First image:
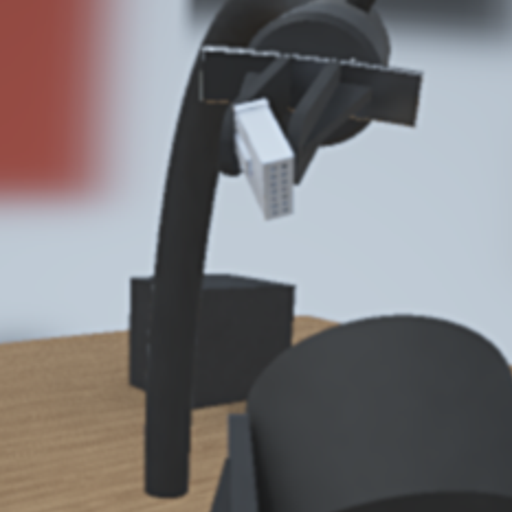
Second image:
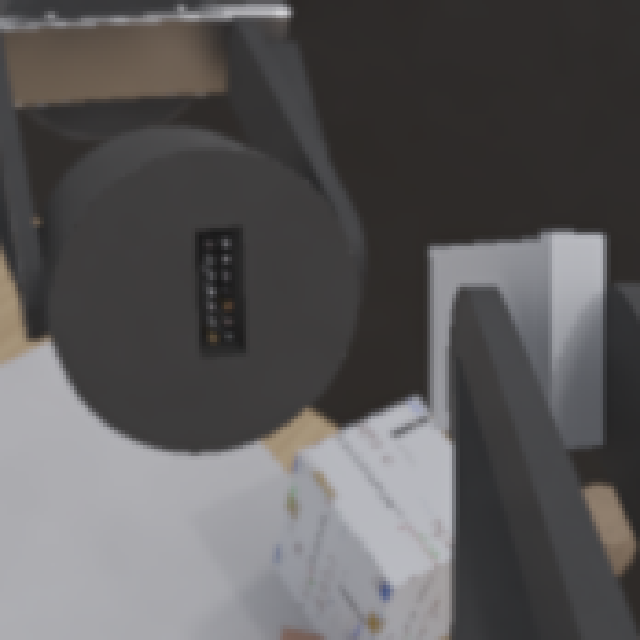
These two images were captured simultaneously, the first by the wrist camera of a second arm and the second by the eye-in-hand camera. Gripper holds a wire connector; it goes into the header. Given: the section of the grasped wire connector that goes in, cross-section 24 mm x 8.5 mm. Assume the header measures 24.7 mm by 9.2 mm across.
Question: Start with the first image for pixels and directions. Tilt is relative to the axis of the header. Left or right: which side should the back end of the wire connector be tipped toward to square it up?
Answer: Right
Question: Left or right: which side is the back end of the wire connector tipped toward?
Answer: Left
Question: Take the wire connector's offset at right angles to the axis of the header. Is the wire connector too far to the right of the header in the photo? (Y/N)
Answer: N
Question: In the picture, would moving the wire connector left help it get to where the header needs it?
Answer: No
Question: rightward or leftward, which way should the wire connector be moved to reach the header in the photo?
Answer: rightward
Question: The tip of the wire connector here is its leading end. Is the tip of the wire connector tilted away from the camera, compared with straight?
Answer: Yes
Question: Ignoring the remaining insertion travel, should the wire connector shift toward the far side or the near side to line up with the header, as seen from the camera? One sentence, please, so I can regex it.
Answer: It should shift toward the far side.
